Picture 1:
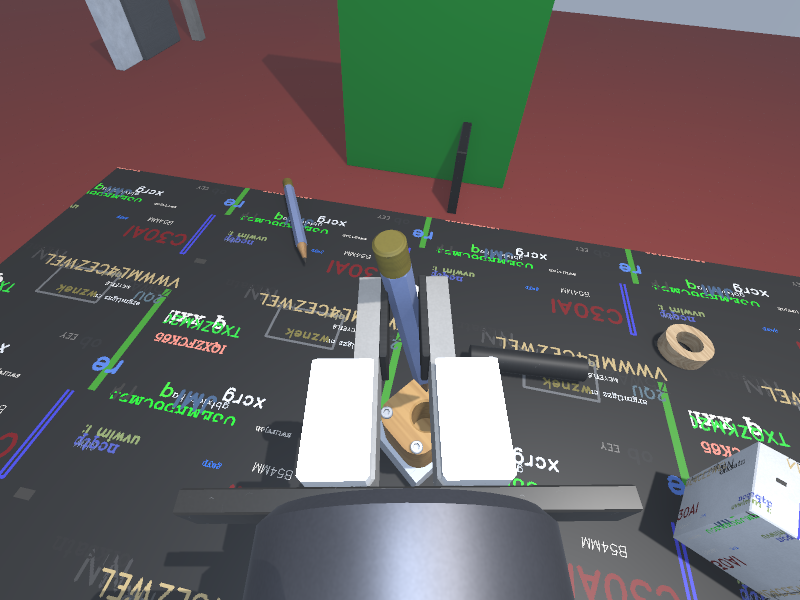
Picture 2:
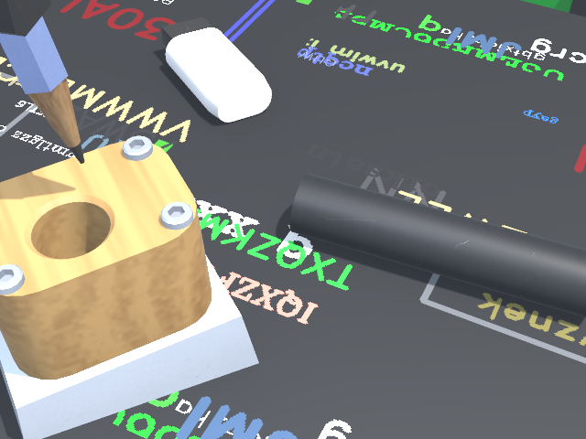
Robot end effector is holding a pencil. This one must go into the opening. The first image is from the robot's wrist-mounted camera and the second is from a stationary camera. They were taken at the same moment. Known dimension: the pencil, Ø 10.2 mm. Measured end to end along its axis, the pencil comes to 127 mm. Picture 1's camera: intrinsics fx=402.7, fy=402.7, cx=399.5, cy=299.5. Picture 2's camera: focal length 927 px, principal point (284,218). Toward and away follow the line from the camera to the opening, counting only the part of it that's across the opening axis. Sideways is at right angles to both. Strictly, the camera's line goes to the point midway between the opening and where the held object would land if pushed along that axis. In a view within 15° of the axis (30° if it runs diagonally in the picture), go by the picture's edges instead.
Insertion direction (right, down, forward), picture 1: [0.05, 0.59, 0.81]
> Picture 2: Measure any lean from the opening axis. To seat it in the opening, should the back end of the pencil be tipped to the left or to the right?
right
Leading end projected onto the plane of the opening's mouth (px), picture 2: (91,191)
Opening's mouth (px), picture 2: (69,225)
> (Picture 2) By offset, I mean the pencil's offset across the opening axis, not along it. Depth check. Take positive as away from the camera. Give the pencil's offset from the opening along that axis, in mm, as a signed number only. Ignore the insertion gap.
+9
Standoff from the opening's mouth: 9 mm
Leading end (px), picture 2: (82,162)
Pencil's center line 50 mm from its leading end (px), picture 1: (417,353)
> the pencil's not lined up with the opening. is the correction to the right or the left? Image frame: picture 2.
to the left
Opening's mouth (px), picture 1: (426,415)
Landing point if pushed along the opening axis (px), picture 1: (426,397)
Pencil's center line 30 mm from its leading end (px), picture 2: (29,48)
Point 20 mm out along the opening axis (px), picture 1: (426,401)
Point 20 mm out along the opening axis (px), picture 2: (46,154)
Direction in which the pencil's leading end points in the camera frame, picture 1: [0.14, 0.53, 0.84]
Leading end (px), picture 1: (426,391)
